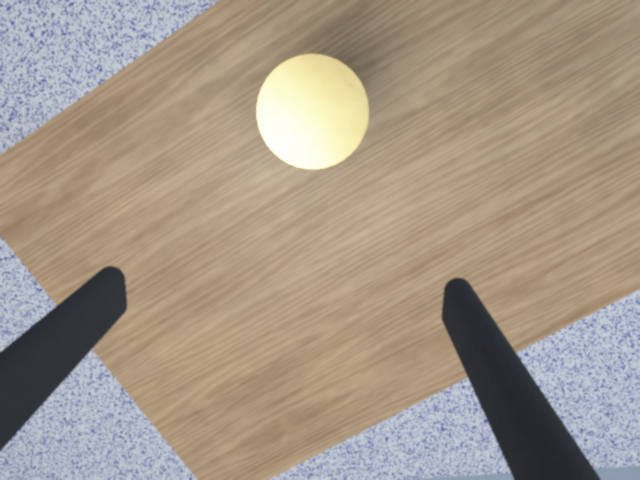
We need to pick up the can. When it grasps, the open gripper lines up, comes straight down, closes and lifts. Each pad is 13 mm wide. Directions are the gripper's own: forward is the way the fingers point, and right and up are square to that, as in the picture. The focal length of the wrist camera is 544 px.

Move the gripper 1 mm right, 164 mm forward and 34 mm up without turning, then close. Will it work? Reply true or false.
true

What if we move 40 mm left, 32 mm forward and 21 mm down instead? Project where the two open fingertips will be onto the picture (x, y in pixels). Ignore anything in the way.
(43, 309) and (285, 317)

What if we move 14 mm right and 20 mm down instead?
(188, 366) and (489, 377)
